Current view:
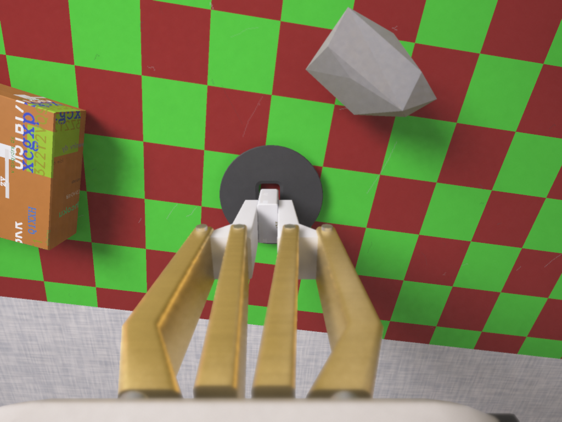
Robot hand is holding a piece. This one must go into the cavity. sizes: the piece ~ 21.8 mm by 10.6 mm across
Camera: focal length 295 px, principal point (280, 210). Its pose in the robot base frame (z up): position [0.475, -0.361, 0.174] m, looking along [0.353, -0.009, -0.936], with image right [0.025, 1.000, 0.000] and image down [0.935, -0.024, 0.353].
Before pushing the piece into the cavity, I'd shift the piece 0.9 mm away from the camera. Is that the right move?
Not yet. That move goes the wrong way. Move the piece 0.9 mm toward the camera. Then guide it straight in.

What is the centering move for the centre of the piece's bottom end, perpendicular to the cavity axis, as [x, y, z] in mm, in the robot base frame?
[-0.9, -0.3, 0.0]

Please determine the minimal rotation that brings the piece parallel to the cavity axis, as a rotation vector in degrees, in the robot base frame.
[0, 0, 0]

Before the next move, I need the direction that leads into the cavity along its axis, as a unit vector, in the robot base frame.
[0.00, 0.00, -1.00]
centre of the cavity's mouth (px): (269, 203)
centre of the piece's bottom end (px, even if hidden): (269, 206)
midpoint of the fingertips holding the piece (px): (268, 216)
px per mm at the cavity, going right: 1.7
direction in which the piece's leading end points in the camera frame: [0.00, -0.36, 0.93]
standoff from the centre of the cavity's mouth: 3.4 mm
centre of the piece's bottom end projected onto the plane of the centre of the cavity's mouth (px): (270, 204)
